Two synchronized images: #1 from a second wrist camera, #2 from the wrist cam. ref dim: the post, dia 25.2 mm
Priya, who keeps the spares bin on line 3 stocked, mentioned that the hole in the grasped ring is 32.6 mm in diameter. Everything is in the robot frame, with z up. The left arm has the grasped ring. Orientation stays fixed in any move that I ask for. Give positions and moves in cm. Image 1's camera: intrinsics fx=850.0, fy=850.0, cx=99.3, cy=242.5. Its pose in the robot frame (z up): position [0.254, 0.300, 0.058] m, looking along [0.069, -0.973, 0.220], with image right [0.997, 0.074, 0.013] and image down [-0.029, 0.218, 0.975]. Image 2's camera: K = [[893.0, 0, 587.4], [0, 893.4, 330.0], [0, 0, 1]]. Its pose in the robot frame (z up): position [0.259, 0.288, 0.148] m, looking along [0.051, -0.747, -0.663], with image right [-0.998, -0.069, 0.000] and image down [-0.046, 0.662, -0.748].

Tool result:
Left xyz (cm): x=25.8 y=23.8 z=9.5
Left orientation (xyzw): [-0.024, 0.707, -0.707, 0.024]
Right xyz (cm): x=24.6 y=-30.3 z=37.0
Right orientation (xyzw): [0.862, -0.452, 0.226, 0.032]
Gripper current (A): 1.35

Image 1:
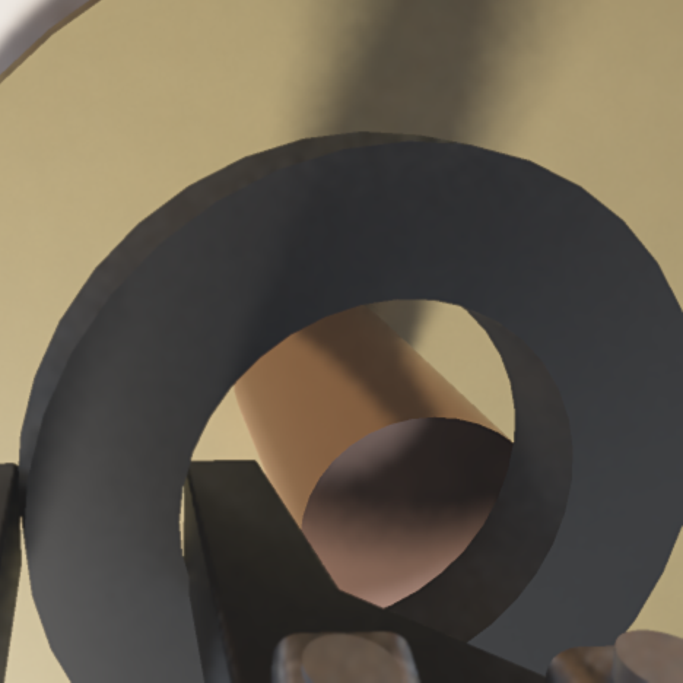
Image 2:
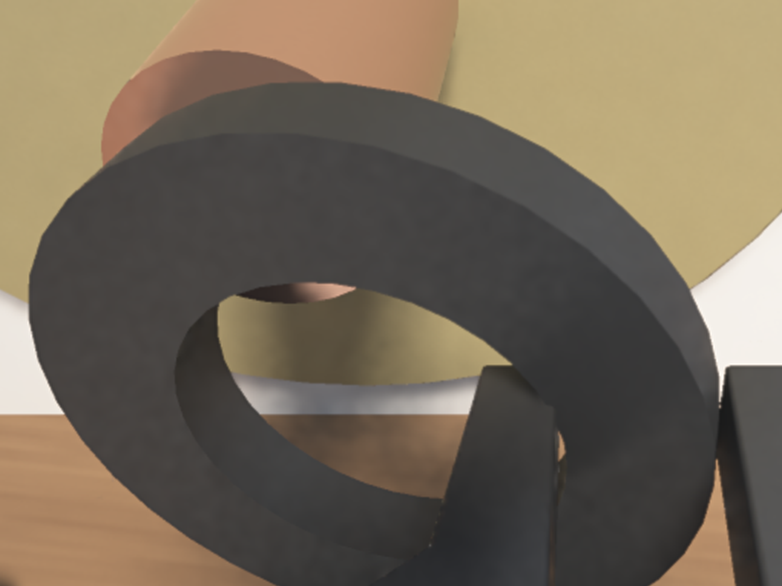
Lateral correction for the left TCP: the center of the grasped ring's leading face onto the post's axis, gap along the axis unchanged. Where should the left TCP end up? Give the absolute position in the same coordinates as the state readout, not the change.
x=27.0 y=23.9 z=10.8
